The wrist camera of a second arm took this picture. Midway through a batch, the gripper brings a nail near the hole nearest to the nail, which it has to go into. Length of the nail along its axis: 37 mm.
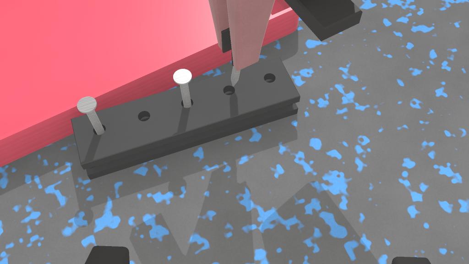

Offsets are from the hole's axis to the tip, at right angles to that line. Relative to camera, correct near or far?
Near
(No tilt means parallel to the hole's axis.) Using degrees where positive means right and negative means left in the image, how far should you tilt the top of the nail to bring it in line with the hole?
-8°
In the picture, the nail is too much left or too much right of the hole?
Too much right
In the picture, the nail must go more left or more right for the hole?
More left
